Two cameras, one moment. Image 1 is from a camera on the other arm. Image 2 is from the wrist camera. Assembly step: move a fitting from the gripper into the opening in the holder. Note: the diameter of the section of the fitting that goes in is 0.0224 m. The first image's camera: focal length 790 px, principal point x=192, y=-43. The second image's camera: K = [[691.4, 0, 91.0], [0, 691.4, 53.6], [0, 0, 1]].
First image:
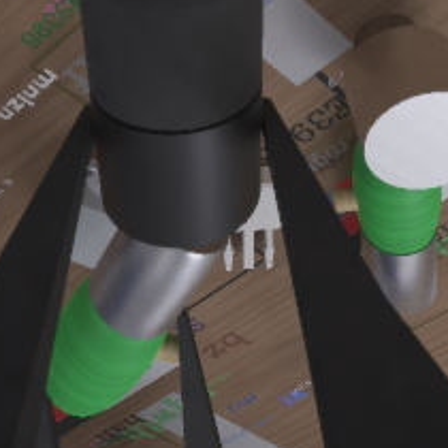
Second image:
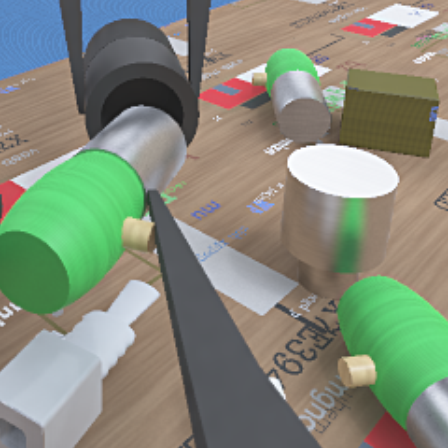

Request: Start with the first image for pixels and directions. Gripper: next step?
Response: Tilt the fitting's tail end 27 degrees to the right and 2 degrees nearer to the camera, pivoting on its tip. Move the fitting 1.1 mm to the left and 3.1 mm nearer to the camera. Then guide it straight in.
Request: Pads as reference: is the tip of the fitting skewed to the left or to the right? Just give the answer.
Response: right
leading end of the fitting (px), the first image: x=187, y=212
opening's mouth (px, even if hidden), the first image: x=181, y=185
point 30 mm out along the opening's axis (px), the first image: x=186, y=284
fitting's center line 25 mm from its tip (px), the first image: x=141, y=282
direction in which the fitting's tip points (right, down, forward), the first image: [0.43, -0.79, -0.43]
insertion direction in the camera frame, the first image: [-0.03, -0.89, -0.46]
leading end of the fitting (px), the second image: x=149, y=142
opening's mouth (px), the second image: x=142, y=117
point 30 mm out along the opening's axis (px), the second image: x=152, y=161
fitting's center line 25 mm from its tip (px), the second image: x=111, y=182
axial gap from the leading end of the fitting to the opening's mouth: 11.0 mm
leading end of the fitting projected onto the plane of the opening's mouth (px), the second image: x=145, y=126
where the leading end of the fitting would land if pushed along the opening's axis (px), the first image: x=185, y=174
